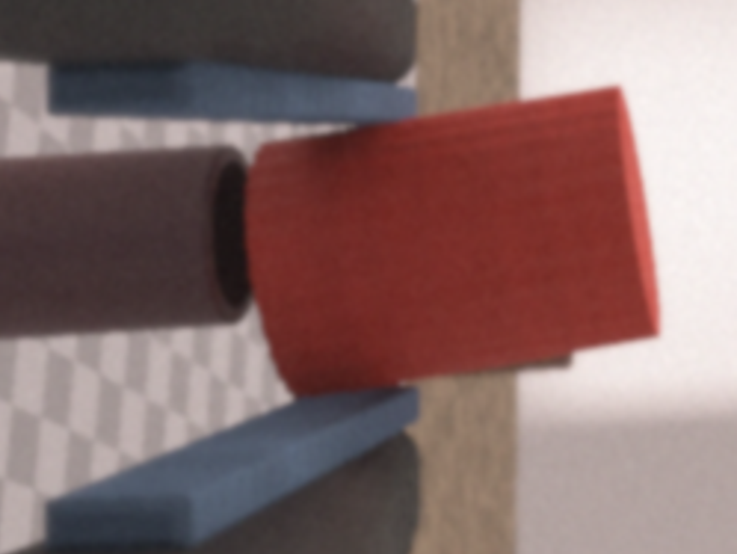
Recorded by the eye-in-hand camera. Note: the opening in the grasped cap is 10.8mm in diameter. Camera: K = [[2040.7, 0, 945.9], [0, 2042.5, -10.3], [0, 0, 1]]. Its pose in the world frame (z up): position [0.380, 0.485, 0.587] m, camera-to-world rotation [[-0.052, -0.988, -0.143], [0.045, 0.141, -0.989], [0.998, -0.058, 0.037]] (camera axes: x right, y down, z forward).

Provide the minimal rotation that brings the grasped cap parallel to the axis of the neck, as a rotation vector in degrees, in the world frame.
[-4, -5, 0]
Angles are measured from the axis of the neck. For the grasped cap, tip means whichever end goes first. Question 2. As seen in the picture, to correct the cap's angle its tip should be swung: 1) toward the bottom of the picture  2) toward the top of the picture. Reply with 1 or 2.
2
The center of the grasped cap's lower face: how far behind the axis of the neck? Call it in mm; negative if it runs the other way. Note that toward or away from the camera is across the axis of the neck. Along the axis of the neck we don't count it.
1.2
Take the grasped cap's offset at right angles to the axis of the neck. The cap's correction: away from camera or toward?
Toward the camera.
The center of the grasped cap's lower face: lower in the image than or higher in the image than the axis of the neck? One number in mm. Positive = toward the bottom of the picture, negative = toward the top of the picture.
2.2
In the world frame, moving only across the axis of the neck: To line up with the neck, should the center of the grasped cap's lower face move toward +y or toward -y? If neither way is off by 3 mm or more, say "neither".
neither
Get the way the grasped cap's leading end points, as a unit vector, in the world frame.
[-0.09, 0.07, -0.99]
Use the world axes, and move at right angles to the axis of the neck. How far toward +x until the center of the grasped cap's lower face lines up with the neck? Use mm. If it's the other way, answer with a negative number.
2.4
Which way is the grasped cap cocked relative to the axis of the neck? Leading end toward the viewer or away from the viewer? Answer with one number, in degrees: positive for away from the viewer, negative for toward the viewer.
-3
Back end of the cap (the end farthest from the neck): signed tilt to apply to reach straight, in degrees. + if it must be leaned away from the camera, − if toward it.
-3°
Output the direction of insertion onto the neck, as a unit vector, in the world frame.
[0.00, 0.00, -1.00]
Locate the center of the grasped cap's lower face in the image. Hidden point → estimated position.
(284, 270)
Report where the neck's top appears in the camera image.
(235, 234)
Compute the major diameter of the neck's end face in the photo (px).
182 px
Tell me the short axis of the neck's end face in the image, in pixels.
57 px
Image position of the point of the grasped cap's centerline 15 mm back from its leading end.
(550, 225)
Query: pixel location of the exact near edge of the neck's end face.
(205, 235)
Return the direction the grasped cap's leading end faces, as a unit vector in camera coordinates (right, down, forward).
[-0.98, 0.16, -0.09]
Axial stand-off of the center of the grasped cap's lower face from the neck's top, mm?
2.3 mm
